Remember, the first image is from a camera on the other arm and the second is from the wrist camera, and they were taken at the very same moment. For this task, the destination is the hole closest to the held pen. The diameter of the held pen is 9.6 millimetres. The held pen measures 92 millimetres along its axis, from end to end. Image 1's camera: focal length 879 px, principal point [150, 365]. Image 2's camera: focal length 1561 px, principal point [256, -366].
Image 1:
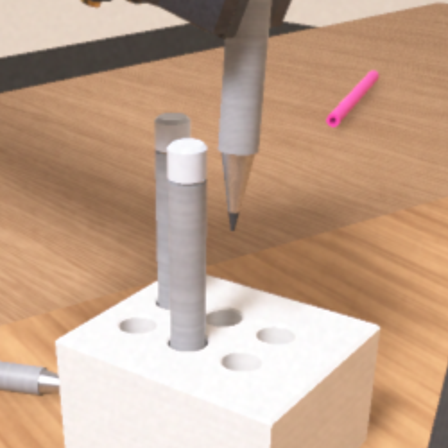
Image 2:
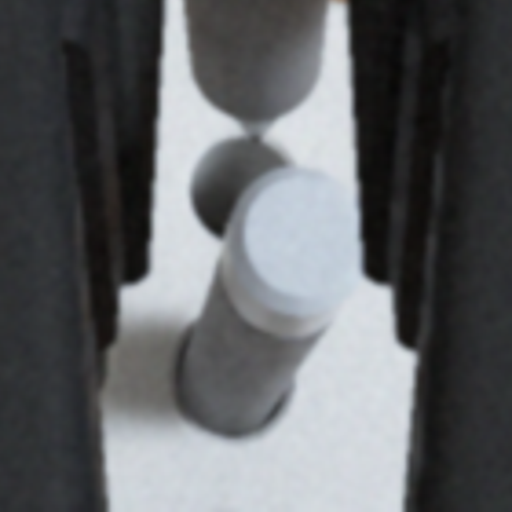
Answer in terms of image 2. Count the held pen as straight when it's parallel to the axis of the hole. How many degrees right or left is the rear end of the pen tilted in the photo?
6° left.
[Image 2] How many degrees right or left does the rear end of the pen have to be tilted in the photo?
6° right.
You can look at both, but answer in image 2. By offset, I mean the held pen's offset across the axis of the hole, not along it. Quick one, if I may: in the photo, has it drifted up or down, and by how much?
Down, 4.9 mm
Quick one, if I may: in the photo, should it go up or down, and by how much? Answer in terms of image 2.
Up, 4.9 mm
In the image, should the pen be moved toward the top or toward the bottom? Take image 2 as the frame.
Top
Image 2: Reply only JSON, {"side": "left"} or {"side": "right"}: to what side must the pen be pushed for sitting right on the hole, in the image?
{"side": "right"}
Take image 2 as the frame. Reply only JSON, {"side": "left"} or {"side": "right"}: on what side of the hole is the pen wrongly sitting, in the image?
{"side": "left"}
